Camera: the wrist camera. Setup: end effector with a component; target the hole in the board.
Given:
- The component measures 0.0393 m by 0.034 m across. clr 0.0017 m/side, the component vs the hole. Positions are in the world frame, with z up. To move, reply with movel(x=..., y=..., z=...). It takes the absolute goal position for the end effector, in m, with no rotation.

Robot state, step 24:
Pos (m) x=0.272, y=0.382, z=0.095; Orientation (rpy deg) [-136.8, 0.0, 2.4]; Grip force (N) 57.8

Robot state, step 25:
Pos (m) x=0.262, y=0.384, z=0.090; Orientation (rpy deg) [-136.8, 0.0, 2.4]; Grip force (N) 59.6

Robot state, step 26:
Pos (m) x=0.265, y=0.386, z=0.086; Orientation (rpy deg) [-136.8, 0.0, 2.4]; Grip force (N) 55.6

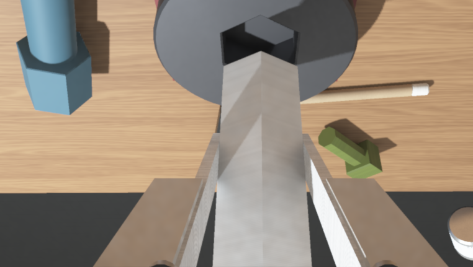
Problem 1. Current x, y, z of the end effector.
x=0.265, y=0.386, z=0.086
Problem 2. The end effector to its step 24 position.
movel(x=0.272, y=0.382, z=0.095)
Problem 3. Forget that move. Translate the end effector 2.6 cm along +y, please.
movel(x=0.265, y=0.412, z=0.086)
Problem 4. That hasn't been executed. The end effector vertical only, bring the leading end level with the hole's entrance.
movel(x=0.265, y=0.386, z=0.066)
